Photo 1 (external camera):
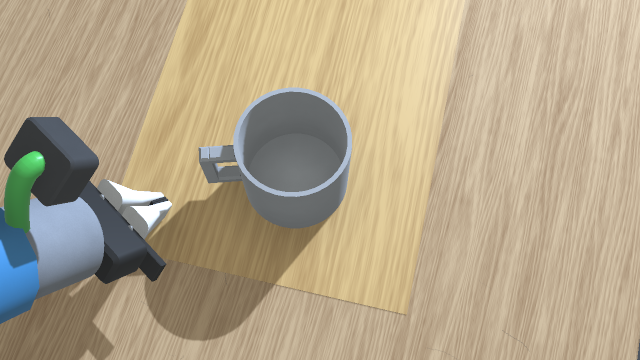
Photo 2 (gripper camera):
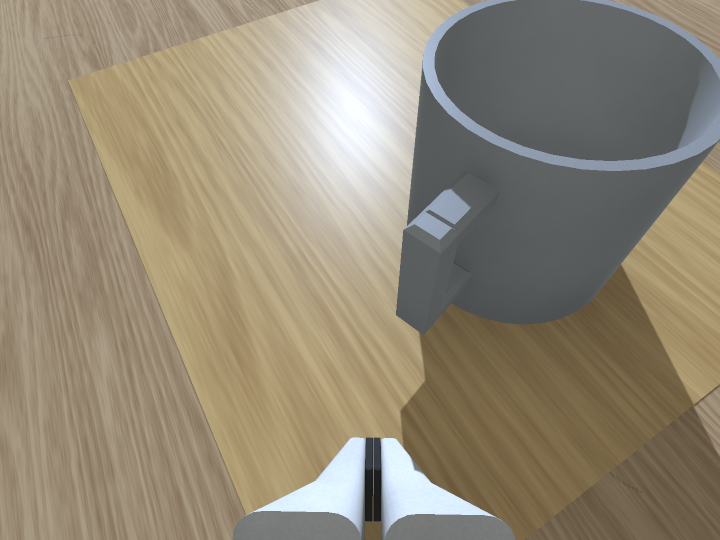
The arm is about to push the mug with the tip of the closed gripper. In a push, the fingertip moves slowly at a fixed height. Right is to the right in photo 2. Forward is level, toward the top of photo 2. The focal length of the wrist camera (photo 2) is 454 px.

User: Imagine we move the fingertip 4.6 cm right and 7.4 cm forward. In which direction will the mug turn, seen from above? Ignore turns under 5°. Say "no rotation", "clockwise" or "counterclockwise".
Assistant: no rotation

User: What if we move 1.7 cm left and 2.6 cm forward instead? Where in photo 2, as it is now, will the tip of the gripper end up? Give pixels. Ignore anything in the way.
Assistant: [324, 381]
